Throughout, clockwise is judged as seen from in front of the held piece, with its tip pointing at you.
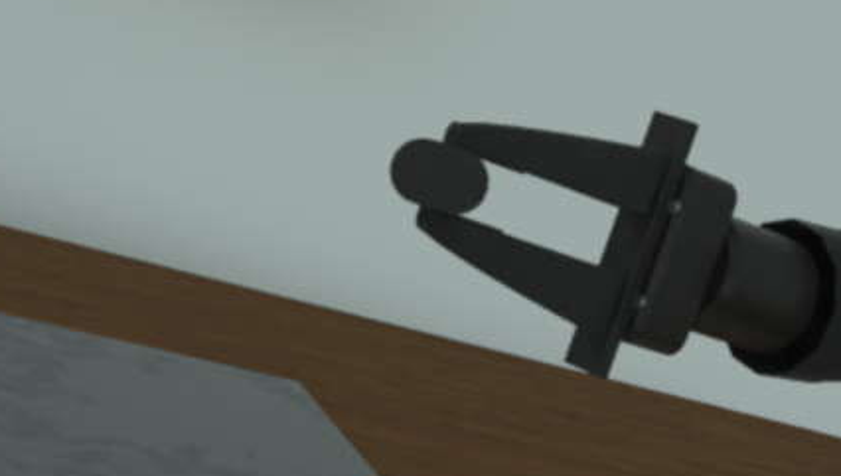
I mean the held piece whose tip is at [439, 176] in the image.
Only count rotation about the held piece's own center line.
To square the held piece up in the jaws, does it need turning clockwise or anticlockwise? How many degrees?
3° clockwise
